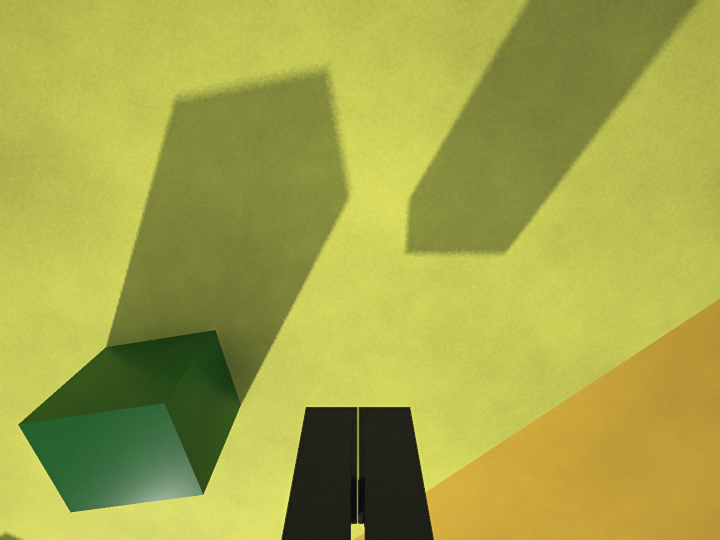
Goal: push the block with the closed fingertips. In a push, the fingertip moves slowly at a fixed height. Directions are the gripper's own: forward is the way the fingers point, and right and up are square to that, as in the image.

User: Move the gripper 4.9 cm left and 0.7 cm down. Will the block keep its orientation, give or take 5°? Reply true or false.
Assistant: false

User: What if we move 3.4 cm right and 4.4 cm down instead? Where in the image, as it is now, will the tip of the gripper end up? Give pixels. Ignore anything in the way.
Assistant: (463, 536)

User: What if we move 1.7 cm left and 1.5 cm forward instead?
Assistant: (304, 392)

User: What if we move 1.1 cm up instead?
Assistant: (359, 395)

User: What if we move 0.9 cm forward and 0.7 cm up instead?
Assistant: (358, 387)
